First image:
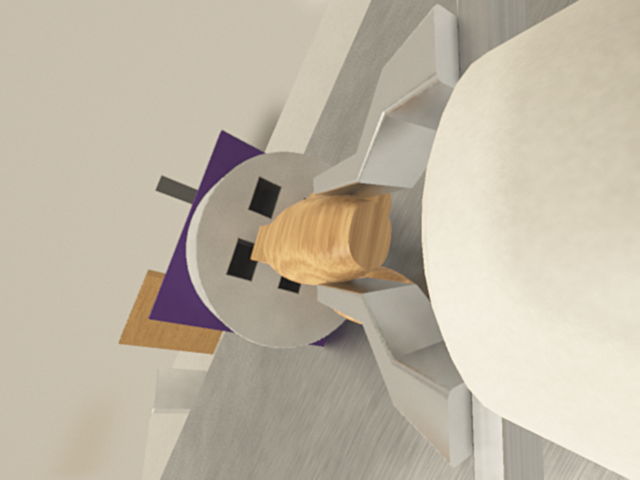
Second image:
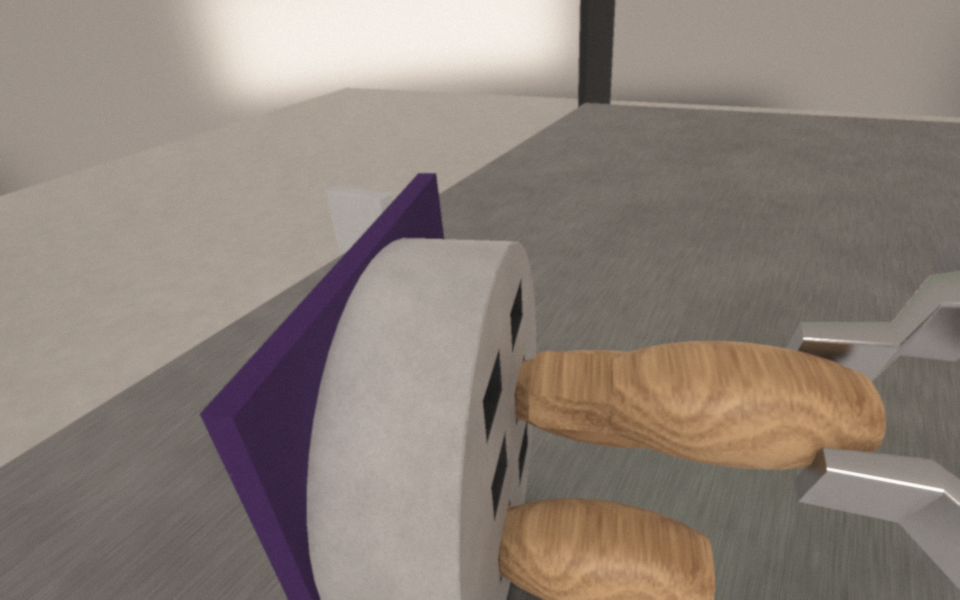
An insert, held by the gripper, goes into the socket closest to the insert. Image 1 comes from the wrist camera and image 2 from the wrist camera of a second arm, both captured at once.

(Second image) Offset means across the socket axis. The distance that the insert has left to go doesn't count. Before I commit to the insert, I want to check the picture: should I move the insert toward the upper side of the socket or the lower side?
Move it toward the lower side in the picture.
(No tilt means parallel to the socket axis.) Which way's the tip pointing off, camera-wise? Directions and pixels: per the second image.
Toward the camera.
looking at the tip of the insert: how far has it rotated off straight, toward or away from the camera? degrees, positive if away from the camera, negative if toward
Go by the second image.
-2°
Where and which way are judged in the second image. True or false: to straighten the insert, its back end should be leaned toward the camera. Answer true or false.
true
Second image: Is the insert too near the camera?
No
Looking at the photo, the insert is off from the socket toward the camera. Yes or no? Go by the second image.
No
